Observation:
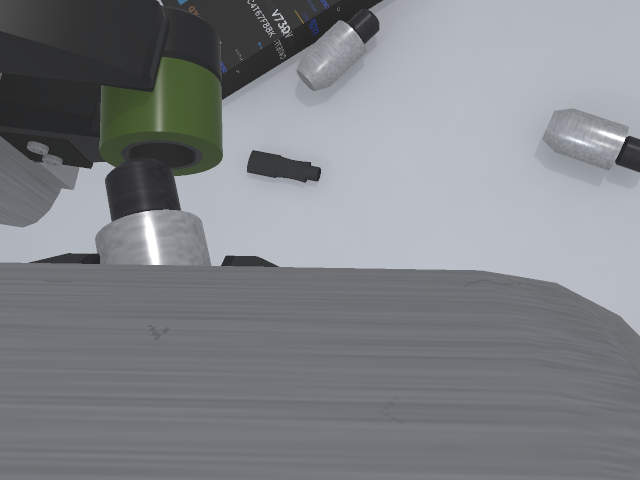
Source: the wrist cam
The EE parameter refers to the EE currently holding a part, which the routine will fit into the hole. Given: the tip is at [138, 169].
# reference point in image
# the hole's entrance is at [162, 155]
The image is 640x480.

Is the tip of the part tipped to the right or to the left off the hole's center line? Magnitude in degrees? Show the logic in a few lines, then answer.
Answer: Tip at [138, 169]
10 mm back along its center line: [146, 214]
If it were straight, that would be at [137, 218]
The difference has a component of 9.1 px to the right
At about 5.37 px/mm, that's 9.1 / 5.37 = 1.7 mm
Its rear end leans asin(1.7 / 10) = 10° that way, so its tip points to the left
=> left, 10°
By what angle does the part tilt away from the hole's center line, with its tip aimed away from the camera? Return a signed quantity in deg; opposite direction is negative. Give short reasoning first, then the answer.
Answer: Tip at [138, 169]
10 mm back along its center line: [146, 214]
If it were straight, that would be at [137, 218]
The difference has a component of 2.2 px nearer to the camera
At about 1.46 px/mm, that's 2.2 / 1.46 = 1.5 mm
Its rear end leans asin(1.5 / 10) = 9° that way, so its tip points further from the camera
=> 9
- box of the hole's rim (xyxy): [127, 142, 196, 167]
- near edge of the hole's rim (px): [163, 142]
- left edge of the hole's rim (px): [127, 154]
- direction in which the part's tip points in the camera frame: [-0.25, -0.91, 0.32]
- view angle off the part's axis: 61°
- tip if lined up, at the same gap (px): [162, 168]
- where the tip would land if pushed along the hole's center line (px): [138, 156]
